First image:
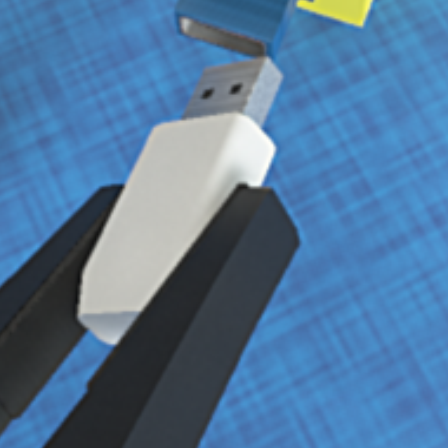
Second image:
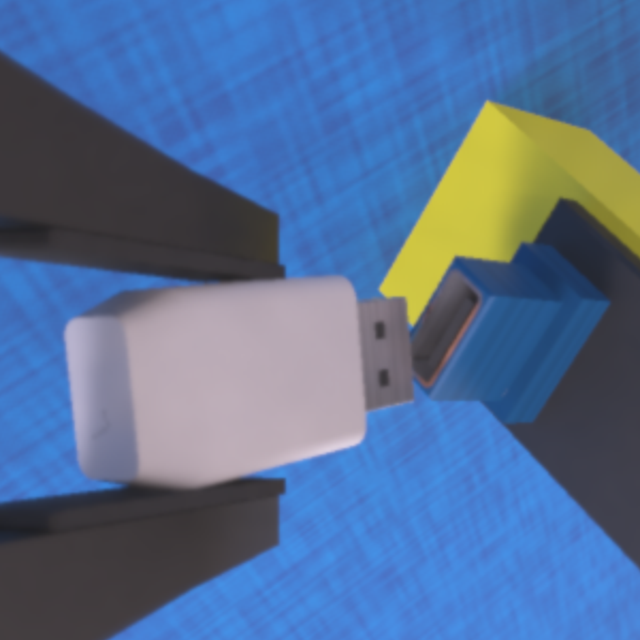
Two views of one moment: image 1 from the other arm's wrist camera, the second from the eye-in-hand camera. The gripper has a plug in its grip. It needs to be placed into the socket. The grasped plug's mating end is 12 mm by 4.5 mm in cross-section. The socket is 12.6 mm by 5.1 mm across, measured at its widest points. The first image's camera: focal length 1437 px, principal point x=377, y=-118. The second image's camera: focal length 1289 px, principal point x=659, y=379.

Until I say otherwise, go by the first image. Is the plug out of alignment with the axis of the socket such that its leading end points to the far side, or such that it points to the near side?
Far side
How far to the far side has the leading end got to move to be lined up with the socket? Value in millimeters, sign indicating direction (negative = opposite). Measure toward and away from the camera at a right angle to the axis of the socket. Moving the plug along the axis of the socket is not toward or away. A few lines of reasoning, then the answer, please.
The first image: leading end at x=244, y=71, socket at x=223, y=38
The second image: leading end at x=395, y=349, socket at x=441, y=328
Let g be the gap along the axis, d the offset away from the first image's camera, and s the offset to the right in the first image
s ≈ 4.7 mm
In the first image it looks 3.2 mm out along the axis: 0.91 g + 0.41 d = 3.2
In the second image it looks 2.7 mm across the axis (down is positive): -0.72 d + 0.69 s = 2.7
Solving: g = 3.2 mm, d = 0.8 mm
Answer: -0.8
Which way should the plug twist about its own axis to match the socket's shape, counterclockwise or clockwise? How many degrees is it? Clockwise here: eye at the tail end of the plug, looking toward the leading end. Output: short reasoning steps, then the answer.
Across its leading end, its midline runs from x=235, y=61 to x=252, y=80
Matched to the socket, that would run from x=244, y=61 to x=243, y=80
So it's rolled about 39° counterclockwise
Answer: Clockwise, 39°
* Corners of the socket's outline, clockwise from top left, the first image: x=182, y=17, x=263, y=43, x=263, y=59, x=184, y=33
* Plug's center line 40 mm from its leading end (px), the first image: x=136, y=312
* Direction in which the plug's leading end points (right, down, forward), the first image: [0.28, -0.68, 0.68]
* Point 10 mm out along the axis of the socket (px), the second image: x=378, y=325
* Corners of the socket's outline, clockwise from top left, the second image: x=454, y=271, x=480, y=298, x=428, y=385, x=402, y=358
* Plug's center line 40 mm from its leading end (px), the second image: x=122, y=396
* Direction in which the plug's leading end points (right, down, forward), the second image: [0.40, -0.12, 0.91]
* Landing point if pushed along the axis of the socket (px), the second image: x=414, y=350
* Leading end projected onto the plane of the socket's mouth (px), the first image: x=251, y=52
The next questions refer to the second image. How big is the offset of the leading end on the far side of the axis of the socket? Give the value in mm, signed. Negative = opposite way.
+3.9
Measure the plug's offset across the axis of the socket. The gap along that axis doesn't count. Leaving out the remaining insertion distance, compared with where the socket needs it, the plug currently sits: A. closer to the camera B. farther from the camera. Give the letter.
B
